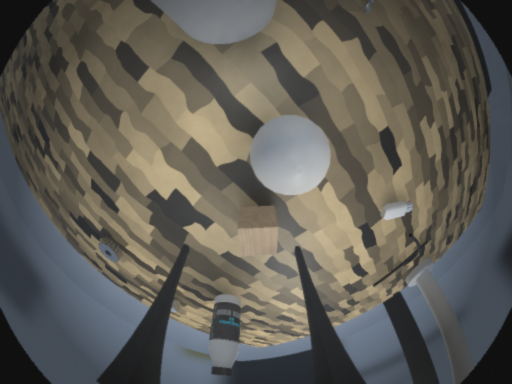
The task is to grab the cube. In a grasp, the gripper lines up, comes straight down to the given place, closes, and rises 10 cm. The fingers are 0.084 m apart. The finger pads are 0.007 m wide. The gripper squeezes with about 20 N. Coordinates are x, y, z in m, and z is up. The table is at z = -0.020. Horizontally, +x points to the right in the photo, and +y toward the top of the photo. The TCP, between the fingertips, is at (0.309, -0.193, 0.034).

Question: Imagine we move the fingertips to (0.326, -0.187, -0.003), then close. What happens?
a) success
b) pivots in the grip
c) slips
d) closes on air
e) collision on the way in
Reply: a

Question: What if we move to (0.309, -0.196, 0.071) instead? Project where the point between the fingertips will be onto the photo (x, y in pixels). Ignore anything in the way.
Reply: (238, 293)

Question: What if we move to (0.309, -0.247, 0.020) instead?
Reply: (244, 275)
